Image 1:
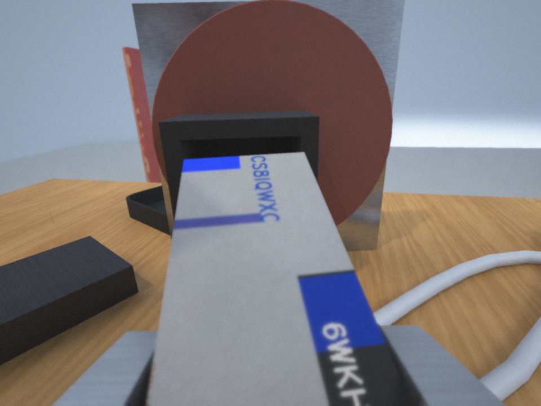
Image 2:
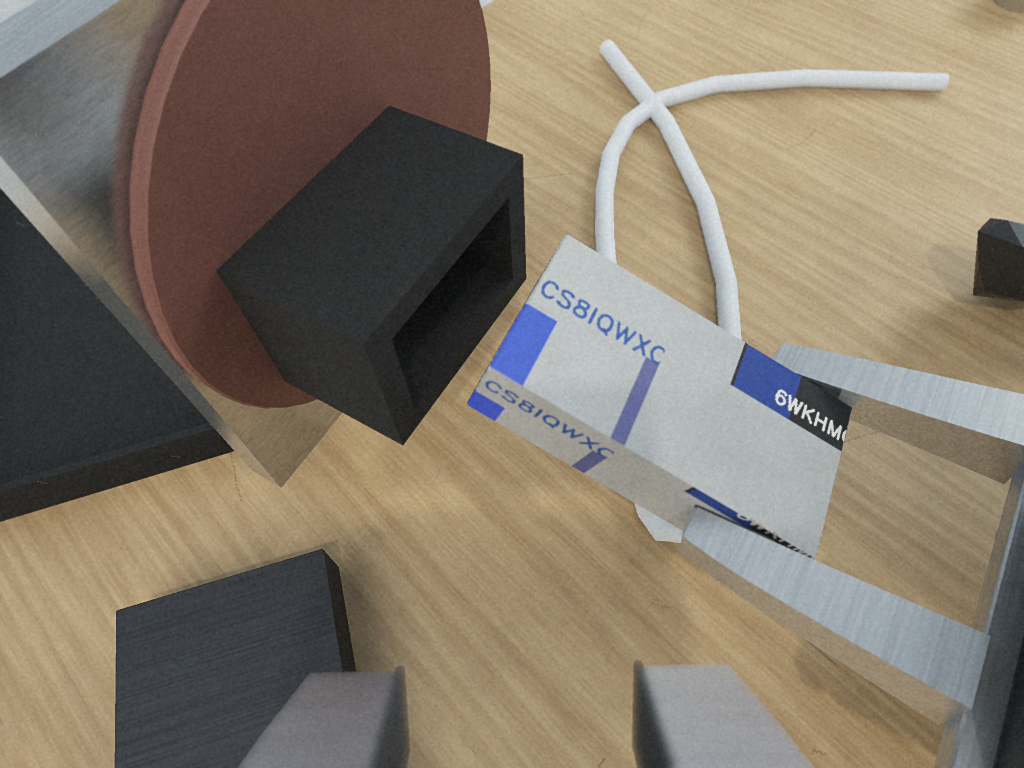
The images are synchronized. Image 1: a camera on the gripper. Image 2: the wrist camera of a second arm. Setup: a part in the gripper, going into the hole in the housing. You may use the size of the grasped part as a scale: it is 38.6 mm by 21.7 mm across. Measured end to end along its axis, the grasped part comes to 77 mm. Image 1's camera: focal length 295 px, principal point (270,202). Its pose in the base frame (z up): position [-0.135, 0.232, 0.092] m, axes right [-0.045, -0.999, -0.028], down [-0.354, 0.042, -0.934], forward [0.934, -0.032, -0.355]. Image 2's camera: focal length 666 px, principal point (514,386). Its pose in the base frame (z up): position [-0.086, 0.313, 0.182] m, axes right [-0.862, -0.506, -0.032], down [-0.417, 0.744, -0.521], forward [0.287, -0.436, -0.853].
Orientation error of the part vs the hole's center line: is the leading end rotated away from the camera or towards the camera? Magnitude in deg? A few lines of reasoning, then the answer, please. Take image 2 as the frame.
If it were straight, the part would be seen about 71° from end-on
It's seen about 91° from end-on
Its tail end leans 91 - 71 = 20° away from the camera, so its leading end points towards the camera
So: Towards, 20°

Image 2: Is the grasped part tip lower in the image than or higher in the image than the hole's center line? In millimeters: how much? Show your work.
Leading end at (515,319), hole at (461,304)
Gap along the axis ≈ 13.5 mm
Pushed straight in, it lands at (464,296)
Its miss has a component of 9.2 px up in the image
Scale that way ≈ 4.36 px/mm
Offset = 9.2 / 4.36 = 2.1 mm
So: Higher, 2.1 mm

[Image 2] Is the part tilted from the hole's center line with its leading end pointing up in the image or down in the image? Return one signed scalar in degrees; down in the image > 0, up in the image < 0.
-6

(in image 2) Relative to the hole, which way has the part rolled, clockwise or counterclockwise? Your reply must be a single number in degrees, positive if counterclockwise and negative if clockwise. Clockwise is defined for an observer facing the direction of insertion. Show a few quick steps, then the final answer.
Across its leading end, its midline runs from (477,385) to (549,261)
Matched to the hole, that would run from (477,385) to (549,260)
So it's rolled about 1° clockwise
So: -1
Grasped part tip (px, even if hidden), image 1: (246,182)
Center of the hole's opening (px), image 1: (243,174)
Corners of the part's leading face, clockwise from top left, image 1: (185,159), (302,152), (297,200), (195,208)
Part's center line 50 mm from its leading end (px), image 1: (264,317)
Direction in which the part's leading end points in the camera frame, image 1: [-0.14, -0.65, 0.75]
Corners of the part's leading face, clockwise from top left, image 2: (564,236), (489,365), (467,402), (535,283)
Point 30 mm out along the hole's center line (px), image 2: (576,357)
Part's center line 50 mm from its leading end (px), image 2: (703,431)
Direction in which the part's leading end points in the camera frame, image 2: [-0.86, -0.51, -0.06]
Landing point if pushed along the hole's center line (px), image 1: (247,172)

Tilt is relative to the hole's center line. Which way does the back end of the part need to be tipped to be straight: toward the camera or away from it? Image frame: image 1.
The back end needs to be tipped toward the camera.

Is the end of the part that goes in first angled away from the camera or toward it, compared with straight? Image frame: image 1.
toward
